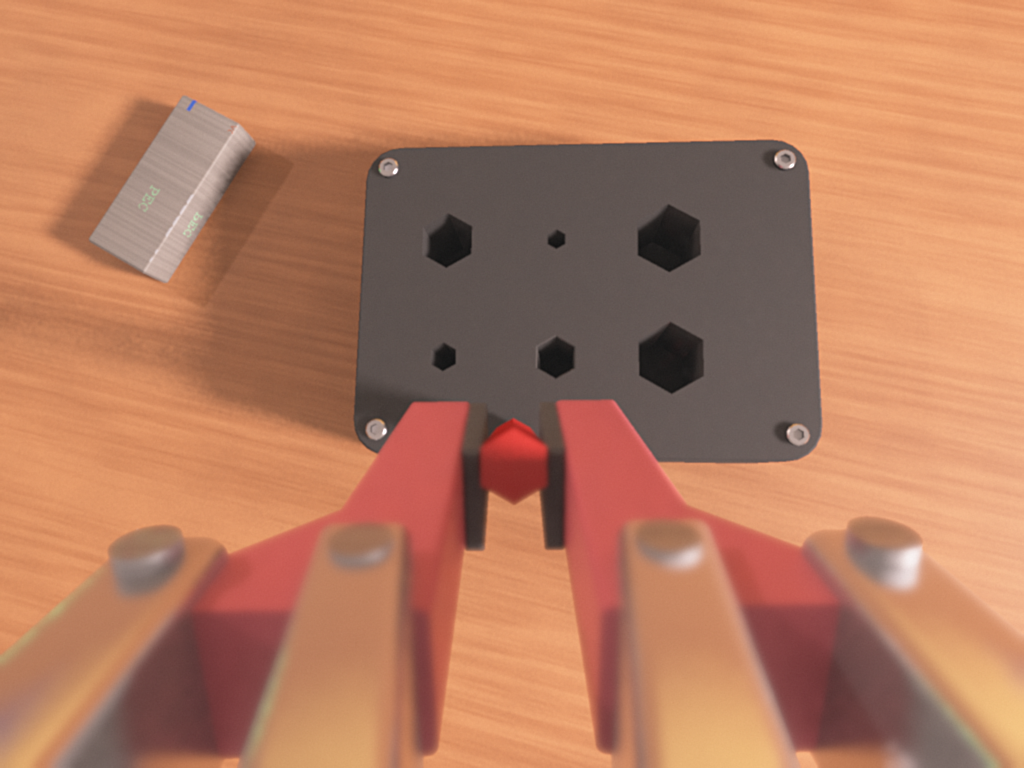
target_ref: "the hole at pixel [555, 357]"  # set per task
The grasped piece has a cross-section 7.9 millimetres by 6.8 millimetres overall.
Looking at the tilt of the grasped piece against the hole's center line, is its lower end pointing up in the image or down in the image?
Up
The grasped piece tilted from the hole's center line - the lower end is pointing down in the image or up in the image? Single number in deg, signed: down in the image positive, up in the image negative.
-6
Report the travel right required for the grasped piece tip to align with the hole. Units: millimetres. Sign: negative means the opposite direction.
9
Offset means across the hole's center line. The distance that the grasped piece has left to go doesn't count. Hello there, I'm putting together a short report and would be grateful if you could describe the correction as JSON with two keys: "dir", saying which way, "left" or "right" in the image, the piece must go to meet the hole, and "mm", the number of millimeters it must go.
{"dir": "right", "mm": 9}
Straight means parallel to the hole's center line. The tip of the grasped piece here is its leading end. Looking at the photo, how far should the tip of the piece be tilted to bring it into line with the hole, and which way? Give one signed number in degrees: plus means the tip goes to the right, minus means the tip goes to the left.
4°
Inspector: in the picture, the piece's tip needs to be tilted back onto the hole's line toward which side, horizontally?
Right
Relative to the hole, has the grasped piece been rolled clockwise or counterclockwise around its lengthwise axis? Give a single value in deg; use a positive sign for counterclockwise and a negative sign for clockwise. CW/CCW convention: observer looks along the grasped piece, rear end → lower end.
1
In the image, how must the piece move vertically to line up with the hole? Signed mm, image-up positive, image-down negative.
+17 mm
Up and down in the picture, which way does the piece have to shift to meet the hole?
Up
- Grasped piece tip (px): (513, 437)
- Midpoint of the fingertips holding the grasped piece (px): (513, 445)
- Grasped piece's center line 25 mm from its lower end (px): (513, 444)
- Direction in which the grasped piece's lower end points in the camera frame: [0.00, 0.04, 1.00]
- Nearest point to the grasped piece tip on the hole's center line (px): (555, 355)
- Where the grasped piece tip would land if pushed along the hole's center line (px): (514, 437)
